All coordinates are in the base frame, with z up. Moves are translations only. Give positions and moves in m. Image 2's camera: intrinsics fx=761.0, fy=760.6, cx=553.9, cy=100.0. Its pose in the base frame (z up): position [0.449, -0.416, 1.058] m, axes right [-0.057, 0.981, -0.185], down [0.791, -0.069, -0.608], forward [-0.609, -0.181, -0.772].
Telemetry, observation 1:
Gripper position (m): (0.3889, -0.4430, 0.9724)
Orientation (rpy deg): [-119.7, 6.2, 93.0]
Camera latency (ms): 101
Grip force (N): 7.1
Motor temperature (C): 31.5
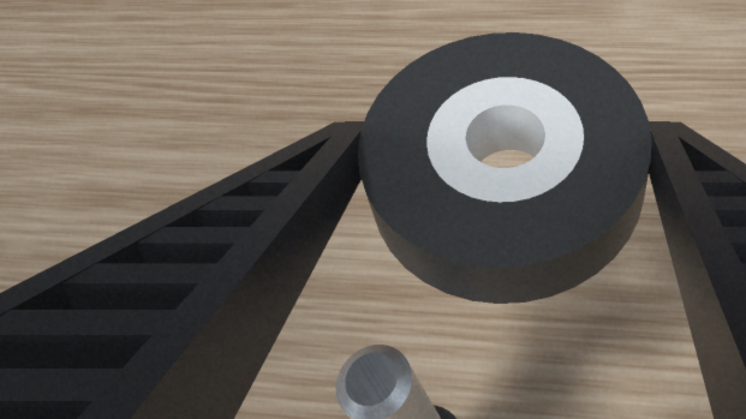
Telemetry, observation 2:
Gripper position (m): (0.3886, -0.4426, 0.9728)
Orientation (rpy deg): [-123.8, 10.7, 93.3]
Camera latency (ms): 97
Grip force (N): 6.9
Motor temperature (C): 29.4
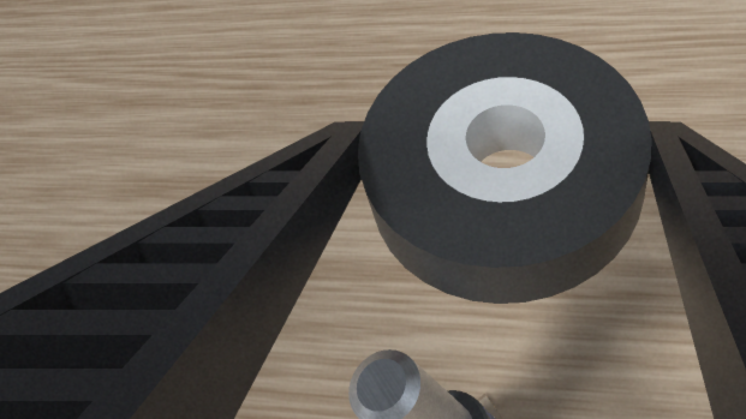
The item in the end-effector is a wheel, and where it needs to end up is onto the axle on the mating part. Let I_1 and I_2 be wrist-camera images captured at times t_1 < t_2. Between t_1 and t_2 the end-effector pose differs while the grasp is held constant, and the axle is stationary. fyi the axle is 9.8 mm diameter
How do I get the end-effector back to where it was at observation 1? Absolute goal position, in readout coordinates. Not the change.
(0.3889, -0.4430, 0.9724)
